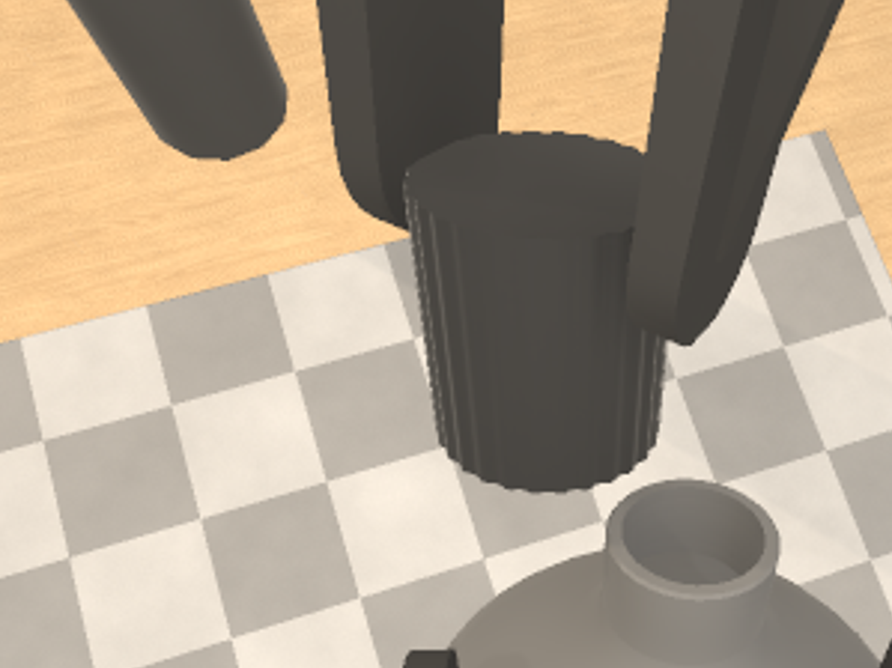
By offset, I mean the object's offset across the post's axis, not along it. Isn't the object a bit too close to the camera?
No
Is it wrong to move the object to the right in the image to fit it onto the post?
No
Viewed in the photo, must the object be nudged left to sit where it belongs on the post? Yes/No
No
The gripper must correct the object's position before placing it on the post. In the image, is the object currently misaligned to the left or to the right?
To the left
